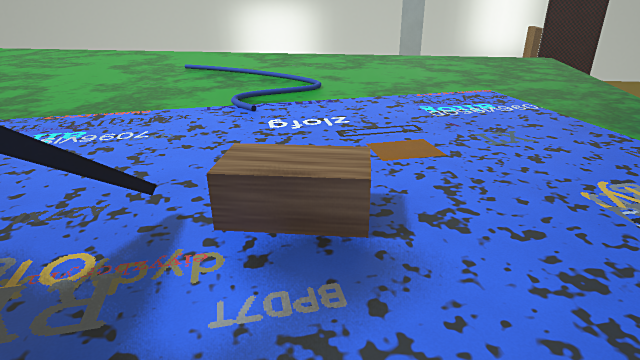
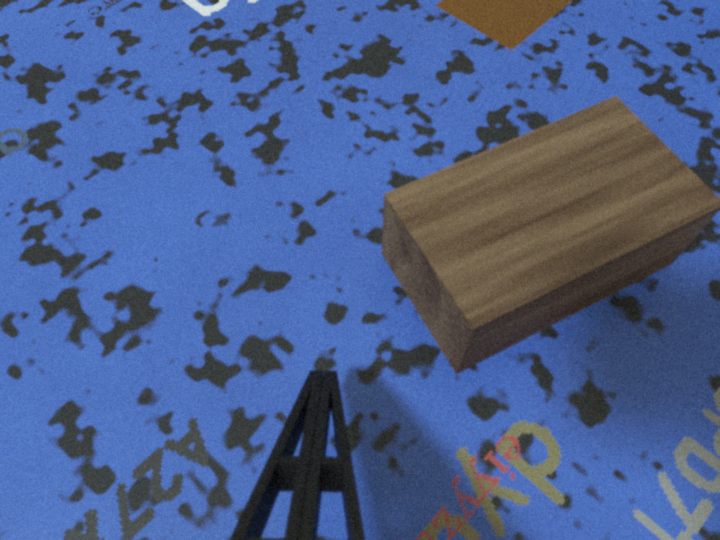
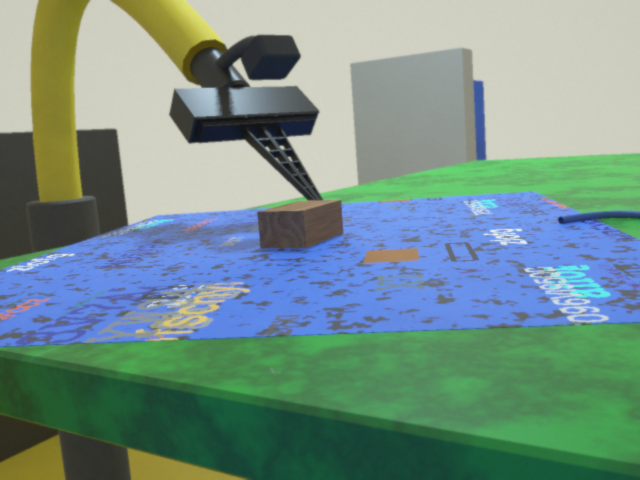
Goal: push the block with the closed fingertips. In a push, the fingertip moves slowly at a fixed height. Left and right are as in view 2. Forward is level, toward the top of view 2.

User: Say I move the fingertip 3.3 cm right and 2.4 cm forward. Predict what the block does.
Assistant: It slides along with almost no turn.

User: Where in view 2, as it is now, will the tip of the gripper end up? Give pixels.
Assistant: (467, 281)

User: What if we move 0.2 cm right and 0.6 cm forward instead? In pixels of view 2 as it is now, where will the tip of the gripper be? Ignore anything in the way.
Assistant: (331, 354)

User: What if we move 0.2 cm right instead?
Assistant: (332, 380)
